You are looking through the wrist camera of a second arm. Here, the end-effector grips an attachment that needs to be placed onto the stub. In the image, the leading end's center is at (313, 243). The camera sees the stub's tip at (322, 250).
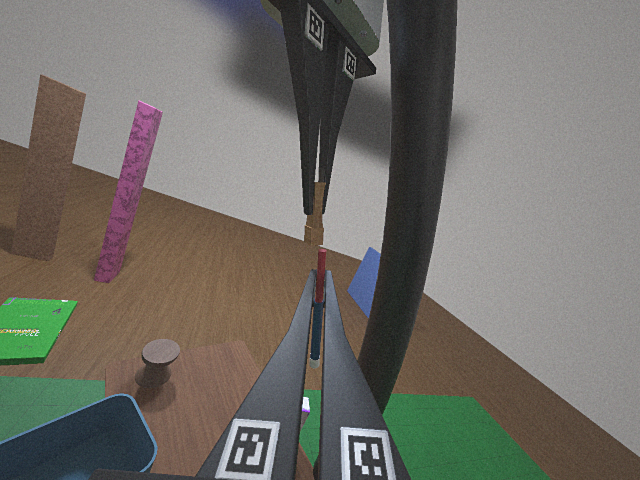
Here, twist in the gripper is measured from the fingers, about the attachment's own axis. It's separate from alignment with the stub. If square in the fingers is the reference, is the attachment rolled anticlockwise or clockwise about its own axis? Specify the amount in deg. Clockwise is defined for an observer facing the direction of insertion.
Clockwise, 30°

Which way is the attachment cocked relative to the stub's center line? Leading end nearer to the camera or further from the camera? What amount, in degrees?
Further, 2°

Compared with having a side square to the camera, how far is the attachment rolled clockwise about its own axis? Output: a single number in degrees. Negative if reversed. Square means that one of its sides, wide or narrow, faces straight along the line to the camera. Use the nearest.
-24

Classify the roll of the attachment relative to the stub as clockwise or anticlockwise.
Anticlockwise

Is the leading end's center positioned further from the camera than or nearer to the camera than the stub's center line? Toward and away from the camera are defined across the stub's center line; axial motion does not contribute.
Further

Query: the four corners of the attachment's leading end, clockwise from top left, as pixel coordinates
(303, 241), (316, 241), (323, 245), (310, 245)

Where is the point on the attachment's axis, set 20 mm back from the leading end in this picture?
(314, 219)

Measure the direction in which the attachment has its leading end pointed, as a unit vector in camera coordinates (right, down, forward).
[-0.05, 0.98, 0.21]

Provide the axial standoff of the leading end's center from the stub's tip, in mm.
1.7 mm

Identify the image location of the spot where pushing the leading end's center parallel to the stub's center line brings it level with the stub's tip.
(313, 245)

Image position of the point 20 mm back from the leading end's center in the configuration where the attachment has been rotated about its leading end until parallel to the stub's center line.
(314, 219)

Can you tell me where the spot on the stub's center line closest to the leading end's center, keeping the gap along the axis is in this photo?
(322, 248)
